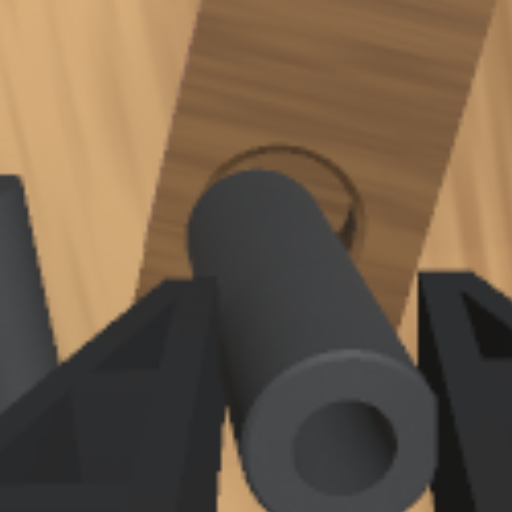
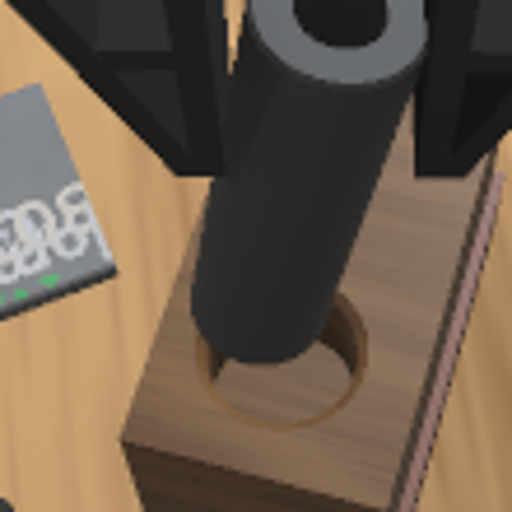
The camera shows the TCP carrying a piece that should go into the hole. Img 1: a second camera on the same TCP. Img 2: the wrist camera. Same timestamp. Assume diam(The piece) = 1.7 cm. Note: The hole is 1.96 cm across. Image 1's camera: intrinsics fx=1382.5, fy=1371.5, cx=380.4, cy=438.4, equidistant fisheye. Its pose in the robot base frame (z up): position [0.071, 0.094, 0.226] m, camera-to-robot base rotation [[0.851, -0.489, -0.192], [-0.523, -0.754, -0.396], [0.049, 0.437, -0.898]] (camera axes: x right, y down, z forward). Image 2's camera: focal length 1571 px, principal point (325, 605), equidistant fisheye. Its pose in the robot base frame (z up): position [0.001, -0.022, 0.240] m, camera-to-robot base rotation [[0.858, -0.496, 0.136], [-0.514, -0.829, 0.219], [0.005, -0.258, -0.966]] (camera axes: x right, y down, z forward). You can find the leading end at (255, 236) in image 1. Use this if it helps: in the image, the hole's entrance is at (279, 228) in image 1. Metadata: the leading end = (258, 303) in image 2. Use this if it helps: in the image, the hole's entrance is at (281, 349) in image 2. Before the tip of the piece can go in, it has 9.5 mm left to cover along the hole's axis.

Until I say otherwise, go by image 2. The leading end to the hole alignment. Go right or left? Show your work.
Leading end at (258, 303), hole at (281, 349)
Gap along the axis ≈ 9.5 mm
Pushed straight in, it lands at (261, 335)
Its miss has a component of 19.5 px left
Scale that way ≈ 7.81 px/mm
Offset = 19.5 / 7.81 = 2.5 mm
Answer: right
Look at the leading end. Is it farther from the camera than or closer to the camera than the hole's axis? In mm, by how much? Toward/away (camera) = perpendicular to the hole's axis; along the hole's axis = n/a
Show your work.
Image 2: leading end at (258, 303), hole at (281, 349)
Image 1: leading end at (255, 236), hole at (279, 228)
Let g be the gap along the axis, d the offset away from image 2's camera, and s the offset to the right in image 2
s ≈ -2.5 mm
In image 2 it looks 5.8 mm out along the axis: 0.41 g + 0.91 d + 0.01 s = 5.8
In image 1 it looks 1.2 mm out along the axis: 0.3 g - 0.94 d - 0.16 s = 1.2
Solving: g = 9.4 mm, d = 2.2 mm
Answer: farther, 2.2 mm
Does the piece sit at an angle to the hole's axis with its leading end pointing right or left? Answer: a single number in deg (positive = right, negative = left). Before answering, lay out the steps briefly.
Leading end at (258, 303)
50 mm back along its center line: (322, 74)
If it were straight, that would be at (240, 74)
The difference has a component of 81.8 px right
At about 10.61 px/mm, that's 81.8 / 10.61 = 7.7 mm
Its back end leans asin(7.7 / 50) = 9° that way, so its leading end points left
Answer: -9
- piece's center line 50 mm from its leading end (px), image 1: (323, 398)
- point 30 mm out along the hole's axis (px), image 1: (274, 309)
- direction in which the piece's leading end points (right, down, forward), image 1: [-0.20, -0.42, 0.88]
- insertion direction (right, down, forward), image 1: [-0.05, -0.44, 0.90]
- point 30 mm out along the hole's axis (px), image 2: (276, 238)
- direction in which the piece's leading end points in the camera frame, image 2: [-0.16, 0.26, 0.95]
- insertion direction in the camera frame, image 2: [0.00, 0.26, 0.97]
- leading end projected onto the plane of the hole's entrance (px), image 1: (258, 214)
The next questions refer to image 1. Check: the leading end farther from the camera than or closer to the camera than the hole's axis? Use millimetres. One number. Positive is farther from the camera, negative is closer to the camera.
-1.6
